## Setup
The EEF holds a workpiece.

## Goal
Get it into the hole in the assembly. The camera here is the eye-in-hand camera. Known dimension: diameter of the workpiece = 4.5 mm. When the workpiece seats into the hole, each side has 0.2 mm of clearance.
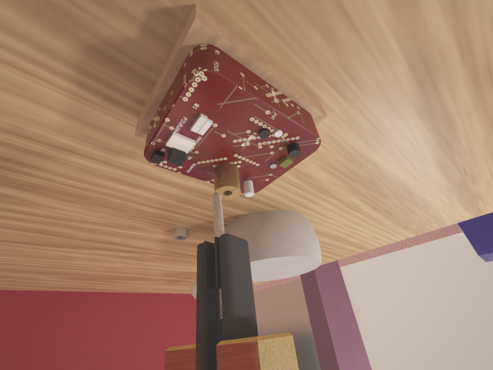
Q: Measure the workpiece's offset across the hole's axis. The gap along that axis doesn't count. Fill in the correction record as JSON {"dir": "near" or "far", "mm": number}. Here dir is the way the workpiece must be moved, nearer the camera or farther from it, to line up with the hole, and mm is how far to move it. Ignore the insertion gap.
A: {"dir": "far", "mm": 5.1}
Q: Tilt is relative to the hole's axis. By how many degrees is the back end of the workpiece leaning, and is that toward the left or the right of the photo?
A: 2°, toward the right.
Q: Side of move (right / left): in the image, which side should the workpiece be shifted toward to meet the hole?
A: Right
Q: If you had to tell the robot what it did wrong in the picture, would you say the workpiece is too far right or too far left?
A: I'd say it's too far left.
